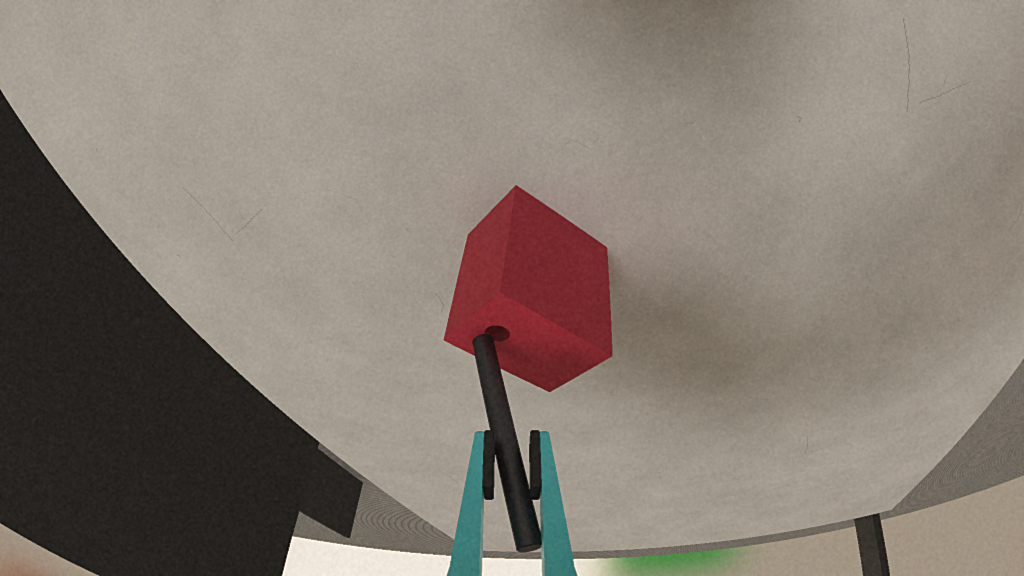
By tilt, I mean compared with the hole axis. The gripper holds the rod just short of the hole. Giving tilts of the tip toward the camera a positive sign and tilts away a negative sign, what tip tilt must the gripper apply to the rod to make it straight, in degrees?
+4°

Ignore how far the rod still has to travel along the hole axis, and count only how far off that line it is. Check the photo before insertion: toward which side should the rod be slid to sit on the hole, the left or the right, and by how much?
The right, 4 mm

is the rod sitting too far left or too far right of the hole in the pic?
too far left

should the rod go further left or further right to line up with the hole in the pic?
further right

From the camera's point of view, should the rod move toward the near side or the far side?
Toward the near side.

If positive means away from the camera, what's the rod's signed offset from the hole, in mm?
+3 mm

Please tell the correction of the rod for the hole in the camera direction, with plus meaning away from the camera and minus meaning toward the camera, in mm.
-3 mm

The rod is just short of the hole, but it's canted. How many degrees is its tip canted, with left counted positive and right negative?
+17°

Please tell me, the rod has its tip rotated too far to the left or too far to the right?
Too far to the left.
